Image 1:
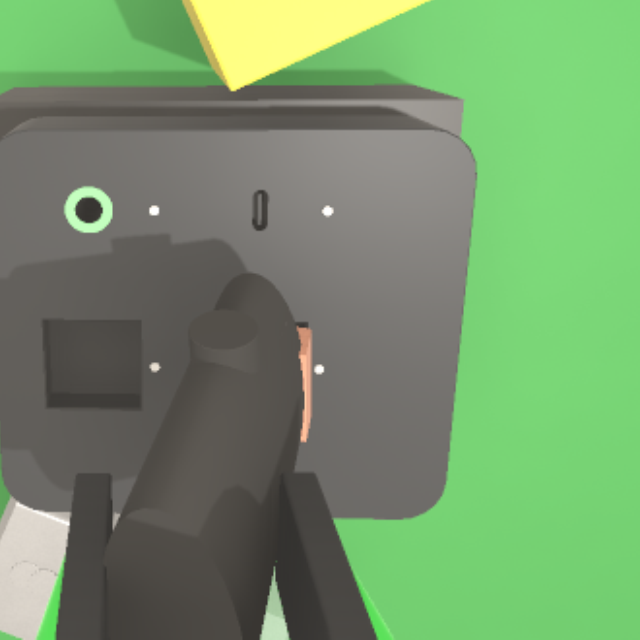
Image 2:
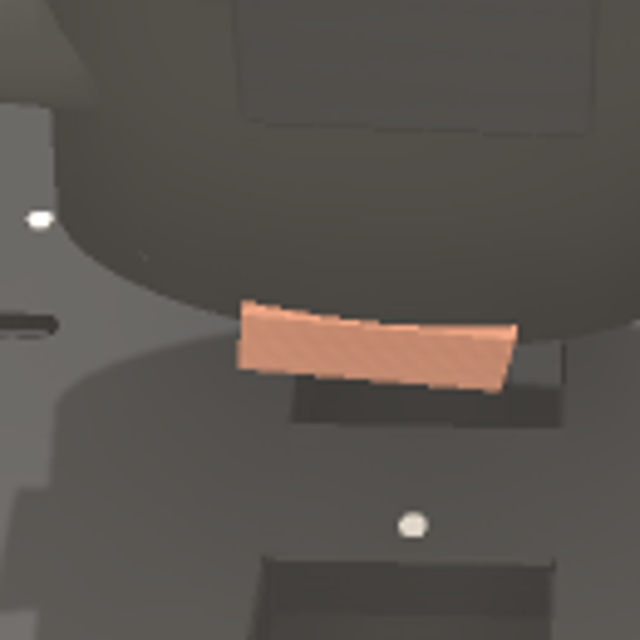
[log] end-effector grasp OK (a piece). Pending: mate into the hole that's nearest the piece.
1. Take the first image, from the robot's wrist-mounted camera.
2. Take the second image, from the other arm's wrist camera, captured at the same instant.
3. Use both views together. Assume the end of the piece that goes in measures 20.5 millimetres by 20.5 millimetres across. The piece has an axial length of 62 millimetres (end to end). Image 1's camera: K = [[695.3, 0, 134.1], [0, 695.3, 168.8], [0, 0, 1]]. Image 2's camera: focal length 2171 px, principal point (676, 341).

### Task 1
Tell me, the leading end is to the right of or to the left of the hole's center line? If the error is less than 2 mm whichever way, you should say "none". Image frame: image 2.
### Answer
left
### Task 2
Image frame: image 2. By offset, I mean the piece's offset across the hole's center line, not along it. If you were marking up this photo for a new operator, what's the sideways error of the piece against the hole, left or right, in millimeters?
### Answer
Left, 4.5 mm
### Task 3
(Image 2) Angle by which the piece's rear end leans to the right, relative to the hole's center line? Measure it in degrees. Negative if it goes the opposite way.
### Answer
8
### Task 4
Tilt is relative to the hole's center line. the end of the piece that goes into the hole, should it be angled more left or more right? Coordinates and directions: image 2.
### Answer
right
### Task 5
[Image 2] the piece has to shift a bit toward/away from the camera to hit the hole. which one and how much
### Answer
toward, 1.0 mm
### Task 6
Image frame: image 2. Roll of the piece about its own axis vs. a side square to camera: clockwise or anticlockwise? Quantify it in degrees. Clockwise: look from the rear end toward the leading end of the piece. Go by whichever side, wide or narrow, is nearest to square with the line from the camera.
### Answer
5° anticlockwise
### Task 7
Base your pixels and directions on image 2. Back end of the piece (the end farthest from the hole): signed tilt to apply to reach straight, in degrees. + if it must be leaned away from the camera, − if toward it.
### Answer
19°
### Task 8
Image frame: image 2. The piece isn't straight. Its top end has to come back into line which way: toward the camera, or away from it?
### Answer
away
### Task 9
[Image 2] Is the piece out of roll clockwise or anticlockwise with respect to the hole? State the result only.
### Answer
anticlockwise
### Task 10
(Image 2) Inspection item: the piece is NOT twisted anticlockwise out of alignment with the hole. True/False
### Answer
False
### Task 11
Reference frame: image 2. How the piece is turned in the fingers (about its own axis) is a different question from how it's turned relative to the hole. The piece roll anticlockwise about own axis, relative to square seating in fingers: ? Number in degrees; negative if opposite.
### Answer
5
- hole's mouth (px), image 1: (255, 367)
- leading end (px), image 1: (261, 362)
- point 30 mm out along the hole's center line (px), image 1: (276, 452)
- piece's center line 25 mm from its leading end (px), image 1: (234, 448)
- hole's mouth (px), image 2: (436, 335)
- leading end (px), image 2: (376, 274)
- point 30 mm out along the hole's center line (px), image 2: (419, 31)
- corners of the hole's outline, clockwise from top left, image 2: (324, 252), (567, 257), (557, 425), (293, 420)
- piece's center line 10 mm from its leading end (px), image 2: (388, 208)
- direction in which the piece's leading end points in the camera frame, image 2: [-0.21, 0.49, 0.85]
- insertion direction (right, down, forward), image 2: [-0.03, 0.75, 0.67]
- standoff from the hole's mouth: 6.1 mm
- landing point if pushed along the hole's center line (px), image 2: (380, 330)
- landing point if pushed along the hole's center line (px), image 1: (258, 348)
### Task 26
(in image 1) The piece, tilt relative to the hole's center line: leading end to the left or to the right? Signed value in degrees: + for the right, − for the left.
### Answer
20
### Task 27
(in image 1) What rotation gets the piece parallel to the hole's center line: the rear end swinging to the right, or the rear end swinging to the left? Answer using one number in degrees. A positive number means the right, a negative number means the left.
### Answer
20
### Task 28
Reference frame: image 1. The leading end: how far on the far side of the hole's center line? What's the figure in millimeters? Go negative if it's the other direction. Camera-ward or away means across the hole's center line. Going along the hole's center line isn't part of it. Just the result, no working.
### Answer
-4.4
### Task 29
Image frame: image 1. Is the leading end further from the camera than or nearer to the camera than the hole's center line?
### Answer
nearer
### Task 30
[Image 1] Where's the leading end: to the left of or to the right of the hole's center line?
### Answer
right
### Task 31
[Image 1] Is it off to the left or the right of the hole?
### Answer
right
